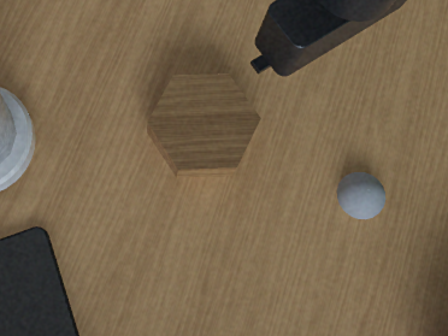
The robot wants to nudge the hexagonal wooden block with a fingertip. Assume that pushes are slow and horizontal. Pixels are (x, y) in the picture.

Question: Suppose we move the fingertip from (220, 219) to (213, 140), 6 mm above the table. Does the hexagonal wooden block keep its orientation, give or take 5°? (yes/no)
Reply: no
